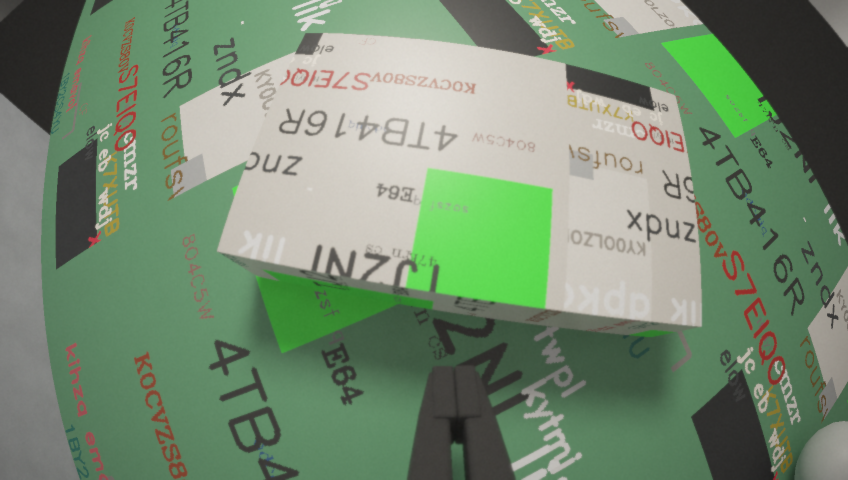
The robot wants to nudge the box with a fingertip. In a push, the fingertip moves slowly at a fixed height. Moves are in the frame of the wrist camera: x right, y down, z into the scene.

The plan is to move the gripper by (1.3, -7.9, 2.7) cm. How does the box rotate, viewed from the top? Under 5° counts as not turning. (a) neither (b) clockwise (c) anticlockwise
a

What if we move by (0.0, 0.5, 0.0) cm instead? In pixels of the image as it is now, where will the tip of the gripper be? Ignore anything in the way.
(452, 395)

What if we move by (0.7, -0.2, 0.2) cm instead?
(473, 374)

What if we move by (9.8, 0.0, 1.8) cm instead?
(669, 348)
